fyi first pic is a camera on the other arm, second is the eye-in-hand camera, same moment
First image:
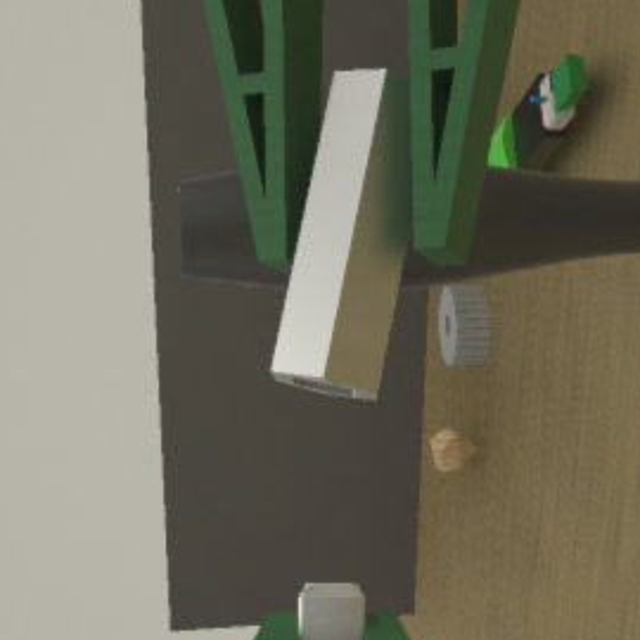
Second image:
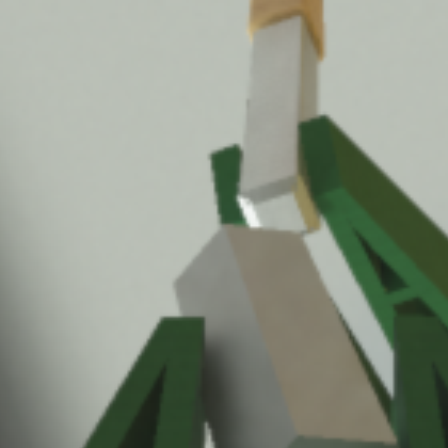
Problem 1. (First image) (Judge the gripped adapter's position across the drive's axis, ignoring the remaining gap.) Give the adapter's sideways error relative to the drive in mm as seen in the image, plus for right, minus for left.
-1 mm
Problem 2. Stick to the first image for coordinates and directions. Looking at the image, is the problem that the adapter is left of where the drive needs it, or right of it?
It's left of it.
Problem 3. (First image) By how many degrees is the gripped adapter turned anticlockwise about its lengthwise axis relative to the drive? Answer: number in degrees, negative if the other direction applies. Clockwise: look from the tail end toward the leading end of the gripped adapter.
-1
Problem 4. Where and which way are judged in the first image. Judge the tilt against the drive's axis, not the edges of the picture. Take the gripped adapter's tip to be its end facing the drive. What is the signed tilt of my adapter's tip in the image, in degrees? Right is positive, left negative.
-11°
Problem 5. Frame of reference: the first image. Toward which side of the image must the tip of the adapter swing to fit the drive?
Right
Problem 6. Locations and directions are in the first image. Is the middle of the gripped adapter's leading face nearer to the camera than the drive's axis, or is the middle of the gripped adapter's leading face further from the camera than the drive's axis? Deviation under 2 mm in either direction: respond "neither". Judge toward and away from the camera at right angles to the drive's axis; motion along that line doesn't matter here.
further
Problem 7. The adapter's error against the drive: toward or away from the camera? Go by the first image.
Away
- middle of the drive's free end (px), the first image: (331,583)
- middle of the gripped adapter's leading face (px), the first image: (324,387)
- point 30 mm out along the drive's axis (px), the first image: (331,380)
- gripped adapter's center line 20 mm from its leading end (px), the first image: (349,264)
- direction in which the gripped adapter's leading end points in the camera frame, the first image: [-0.20, 0.97, -0.16]
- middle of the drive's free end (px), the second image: (279,217)
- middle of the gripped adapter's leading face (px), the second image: (249,289)
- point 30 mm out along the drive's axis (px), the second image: (275,328)
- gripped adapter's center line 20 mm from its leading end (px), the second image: (277,368)
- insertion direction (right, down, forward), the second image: [0.01, -0.30, 0.95]
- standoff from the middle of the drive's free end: 30 mm
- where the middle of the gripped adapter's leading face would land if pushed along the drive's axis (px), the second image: (257,184)
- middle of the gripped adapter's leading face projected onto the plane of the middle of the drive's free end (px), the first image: (324,581)
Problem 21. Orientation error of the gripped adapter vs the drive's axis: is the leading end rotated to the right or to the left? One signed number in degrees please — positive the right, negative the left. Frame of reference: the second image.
-11
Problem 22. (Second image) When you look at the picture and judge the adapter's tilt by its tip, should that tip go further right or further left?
The tip should go further right.
